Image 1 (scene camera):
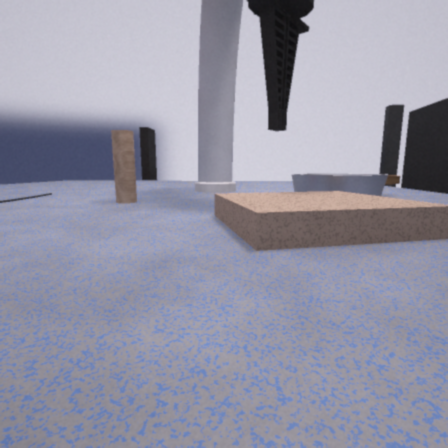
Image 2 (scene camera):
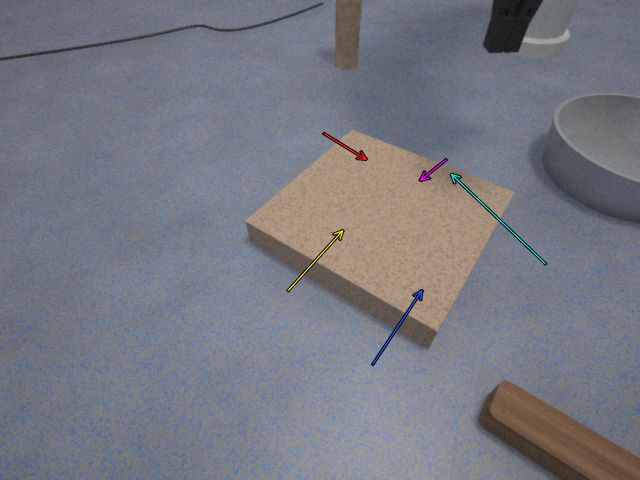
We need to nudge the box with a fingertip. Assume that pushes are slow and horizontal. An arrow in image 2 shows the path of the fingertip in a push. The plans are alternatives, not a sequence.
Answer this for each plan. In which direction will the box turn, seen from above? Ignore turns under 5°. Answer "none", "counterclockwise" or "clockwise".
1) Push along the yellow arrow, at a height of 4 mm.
clockwise
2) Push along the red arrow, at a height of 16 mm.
clockwise
